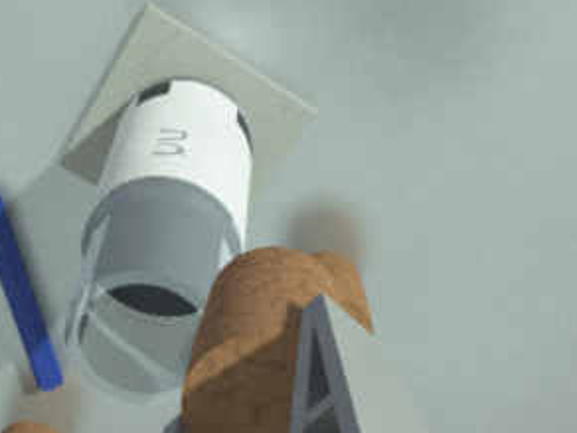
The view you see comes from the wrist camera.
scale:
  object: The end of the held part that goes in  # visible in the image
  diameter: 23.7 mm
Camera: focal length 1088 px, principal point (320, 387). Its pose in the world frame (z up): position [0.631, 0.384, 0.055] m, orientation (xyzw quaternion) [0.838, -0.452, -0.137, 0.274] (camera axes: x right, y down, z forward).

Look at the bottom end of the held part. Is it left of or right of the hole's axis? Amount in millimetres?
right, 21 mm
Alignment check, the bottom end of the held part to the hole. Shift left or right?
left
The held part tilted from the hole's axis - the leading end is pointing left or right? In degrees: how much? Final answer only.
0.0 degrees
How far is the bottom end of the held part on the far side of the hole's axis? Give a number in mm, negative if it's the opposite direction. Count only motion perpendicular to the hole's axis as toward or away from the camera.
-26
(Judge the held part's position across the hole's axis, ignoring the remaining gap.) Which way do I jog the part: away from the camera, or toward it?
away
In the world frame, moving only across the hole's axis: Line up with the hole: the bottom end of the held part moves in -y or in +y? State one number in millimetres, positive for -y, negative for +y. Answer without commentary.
-9
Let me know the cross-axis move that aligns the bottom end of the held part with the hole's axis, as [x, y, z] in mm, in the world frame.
[-32.1, 9.0, 0.0]
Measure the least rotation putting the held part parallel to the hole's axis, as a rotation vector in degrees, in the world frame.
[0, 0, 0]
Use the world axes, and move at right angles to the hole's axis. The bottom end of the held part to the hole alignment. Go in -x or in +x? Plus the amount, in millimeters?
-x, 32 mm
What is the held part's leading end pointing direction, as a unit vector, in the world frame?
[0.00, 0.00, -1.00]
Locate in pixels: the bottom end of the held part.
(275, 304)
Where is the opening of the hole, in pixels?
(144, 340)
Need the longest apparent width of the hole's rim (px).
133 px
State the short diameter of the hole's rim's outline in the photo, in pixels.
108 px
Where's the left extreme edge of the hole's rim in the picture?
(78, 332)
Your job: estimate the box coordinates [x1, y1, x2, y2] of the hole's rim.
[78, 284, 209, 393]
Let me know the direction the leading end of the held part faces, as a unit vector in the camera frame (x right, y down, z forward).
[-0.02, -0.58, 0.81]
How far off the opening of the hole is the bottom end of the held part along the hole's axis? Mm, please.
23 mm
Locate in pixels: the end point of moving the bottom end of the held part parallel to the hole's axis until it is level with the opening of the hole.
(277, 235)
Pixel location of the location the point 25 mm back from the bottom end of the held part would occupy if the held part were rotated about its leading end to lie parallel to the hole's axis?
(272, 398)
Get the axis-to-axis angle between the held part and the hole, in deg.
0.0 degrees
